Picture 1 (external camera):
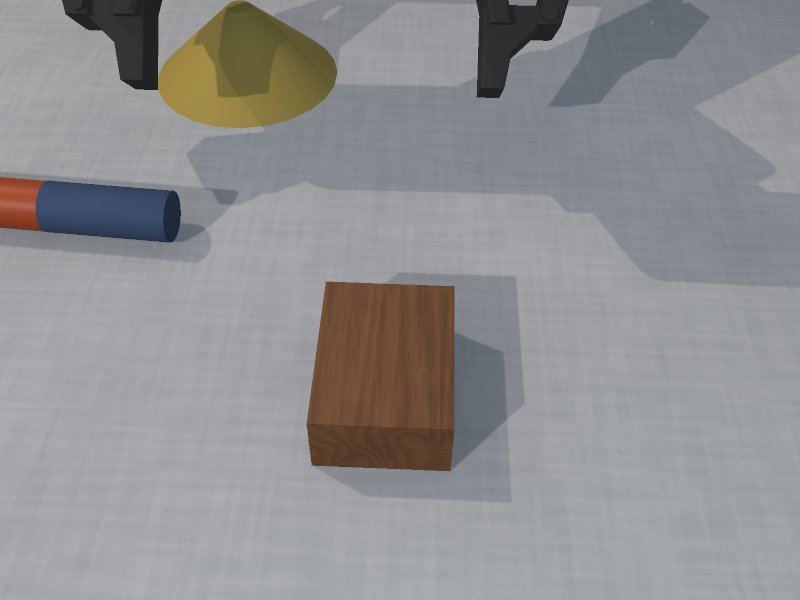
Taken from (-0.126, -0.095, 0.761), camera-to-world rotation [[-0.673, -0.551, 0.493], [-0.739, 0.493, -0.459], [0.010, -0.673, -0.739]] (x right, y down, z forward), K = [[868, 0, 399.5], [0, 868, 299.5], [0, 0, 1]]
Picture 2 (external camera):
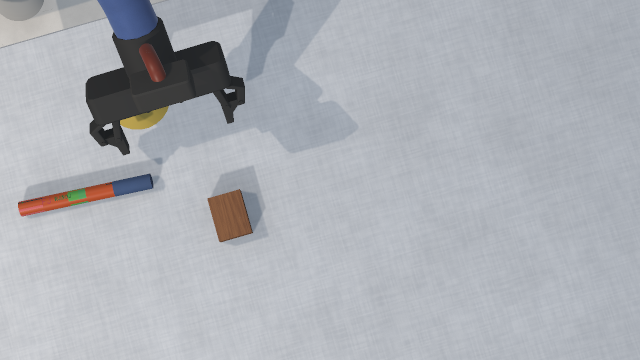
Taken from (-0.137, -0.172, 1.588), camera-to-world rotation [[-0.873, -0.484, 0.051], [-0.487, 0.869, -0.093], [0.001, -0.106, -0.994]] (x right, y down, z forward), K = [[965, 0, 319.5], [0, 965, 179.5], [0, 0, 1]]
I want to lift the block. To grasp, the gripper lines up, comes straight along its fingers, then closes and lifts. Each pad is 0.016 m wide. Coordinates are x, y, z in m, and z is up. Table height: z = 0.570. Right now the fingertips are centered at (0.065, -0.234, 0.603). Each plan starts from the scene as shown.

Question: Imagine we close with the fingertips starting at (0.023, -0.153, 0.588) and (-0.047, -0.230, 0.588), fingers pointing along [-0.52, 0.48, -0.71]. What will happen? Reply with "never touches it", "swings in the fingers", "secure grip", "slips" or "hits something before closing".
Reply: secure grip

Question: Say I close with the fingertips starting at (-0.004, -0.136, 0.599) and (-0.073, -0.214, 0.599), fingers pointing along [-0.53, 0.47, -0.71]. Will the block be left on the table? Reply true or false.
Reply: true

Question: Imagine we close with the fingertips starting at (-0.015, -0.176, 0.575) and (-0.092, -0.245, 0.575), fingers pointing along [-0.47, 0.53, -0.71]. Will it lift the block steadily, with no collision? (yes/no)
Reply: no

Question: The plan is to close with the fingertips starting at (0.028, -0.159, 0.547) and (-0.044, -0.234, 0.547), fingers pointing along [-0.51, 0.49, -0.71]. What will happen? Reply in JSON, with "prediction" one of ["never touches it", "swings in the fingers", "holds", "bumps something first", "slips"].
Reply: {"prediction": "bumps something first"}

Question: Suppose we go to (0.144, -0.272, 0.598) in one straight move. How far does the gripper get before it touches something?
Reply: All the way

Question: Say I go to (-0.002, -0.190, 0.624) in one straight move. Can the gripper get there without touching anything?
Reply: Yes.

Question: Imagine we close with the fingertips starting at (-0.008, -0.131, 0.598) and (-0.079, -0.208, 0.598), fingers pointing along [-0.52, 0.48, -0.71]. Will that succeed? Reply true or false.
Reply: false

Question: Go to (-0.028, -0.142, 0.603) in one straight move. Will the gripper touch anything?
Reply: No.
